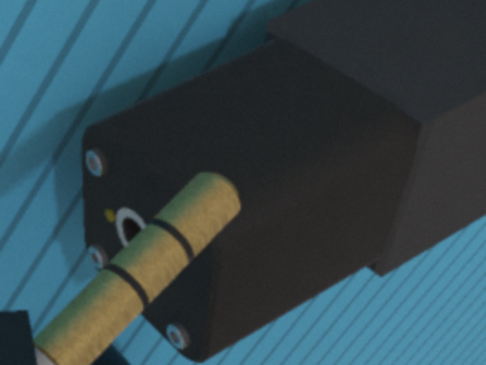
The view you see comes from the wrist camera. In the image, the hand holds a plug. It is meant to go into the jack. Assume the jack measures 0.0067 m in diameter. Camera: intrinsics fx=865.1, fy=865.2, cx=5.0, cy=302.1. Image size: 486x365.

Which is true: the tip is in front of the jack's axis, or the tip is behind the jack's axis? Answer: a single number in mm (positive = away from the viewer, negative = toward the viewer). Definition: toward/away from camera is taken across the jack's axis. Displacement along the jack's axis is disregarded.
-30.1
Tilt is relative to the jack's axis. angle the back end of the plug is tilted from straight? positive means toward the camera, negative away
-3°
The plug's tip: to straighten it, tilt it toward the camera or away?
Away, by 3°.
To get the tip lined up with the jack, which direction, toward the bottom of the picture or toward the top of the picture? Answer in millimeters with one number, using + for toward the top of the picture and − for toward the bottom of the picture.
-0.4
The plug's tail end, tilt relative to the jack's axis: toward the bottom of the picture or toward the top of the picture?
Down
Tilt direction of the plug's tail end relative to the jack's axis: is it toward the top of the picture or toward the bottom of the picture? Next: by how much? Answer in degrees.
Down, 16°
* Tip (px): (222, 188)
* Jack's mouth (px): (135, 237)
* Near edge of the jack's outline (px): (144, 232)
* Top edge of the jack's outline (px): (125, 217)
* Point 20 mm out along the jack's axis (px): (22, 296)
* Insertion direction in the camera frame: [0.85, -0.44, 0.29]
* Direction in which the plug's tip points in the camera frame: [0.70, -0.68, 0.22]
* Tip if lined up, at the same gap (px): (124, 243)
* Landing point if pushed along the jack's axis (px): (237, 180)
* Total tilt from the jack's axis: 17°
